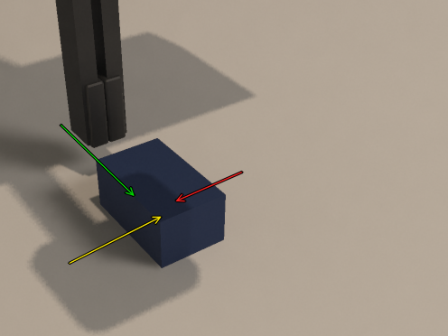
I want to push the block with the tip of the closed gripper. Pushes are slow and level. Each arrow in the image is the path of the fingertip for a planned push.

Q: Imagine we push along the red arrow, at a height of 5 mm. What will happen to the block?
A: It slides along with almost no turn.
